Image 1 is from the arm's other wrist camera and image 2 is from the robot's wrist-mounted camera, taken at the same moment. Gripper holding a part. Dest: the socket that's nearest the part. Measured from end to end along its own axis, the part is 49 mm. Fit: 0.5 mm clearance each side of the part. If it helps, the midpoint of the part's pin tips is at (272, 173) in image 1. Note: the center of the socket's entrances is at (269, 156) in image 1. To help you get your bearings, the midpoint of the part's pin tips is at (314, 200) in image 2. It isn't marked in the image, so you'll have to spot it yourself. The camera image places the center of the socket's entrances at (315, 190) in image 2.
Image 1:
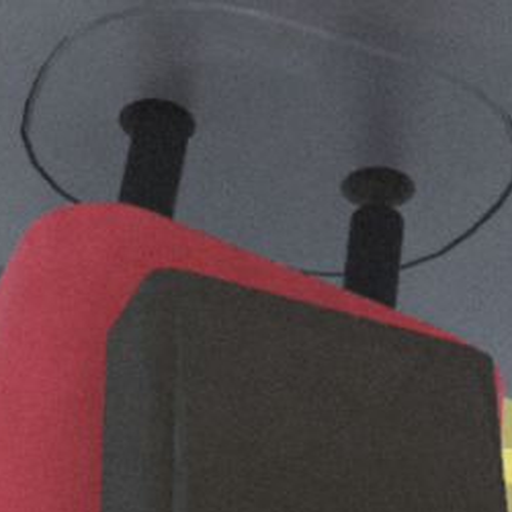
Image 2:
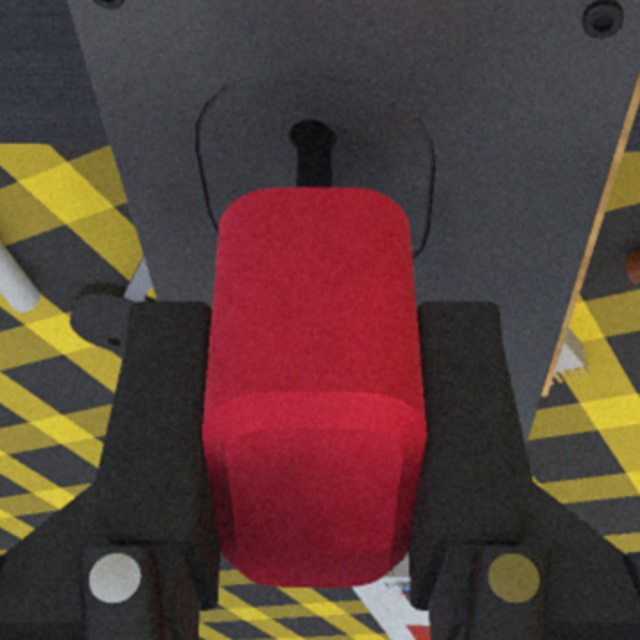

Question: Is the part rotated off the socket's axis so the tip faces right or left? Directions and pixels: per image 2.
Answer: left

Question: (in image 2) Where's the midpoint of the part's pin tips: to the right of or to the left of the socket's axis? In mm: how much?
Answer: right, 0.1 mm

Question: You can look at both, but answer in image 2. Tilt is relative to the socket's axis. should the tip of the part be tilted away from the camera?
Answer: no

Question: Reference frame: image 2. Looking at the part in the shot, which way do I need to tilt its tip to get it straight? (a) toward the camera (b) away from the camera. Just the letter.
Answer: a

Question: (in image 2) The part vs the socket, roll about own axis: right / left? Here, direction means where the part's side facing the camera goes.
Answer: right

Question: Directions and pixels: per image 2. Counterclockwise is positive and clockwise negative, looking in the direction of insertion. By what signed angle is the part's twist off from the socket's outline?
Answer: -2.0°

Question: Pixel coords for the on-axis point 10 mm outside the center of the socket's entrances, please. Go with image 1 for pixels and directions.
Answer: (260, 265)

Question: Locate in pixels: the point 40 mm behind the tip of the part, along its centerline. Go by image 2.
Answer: (314, 448)

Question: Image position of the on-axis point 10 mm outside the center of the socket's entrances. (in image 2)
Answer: (304, 248)

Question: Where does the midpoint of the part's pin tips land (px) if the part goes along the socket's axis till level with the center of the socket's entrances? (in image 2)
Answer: (315, 192)

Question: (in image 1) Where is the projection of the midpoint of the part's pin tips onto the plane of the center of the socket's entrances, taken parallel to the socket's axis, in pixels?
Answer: (273, 157)
